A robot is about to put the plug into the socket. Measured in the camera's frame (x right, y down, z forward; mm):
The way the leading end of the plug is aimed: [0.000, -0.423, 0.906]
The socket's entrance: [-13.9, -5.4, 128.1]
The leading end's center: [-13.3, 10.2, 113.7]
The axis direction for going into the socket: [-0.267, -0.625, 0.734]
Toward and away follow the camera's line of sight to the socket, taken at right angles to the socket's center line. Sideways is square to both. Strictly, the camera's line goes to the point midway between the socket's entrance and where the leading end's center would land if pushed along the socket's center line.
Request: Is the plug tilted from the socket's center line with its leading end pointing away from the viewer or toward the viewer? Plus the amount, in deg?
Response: 18° away

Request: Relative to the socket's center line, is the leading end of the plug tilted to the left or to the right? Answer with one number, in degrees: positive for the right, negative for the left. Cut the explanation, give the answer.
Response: 13

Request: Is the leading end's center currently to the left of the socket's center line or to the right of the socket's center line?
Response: Left

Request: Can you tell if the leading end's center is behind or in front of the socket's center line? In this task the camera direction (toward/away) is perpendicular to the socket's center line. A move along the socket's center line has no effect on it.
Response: Behind
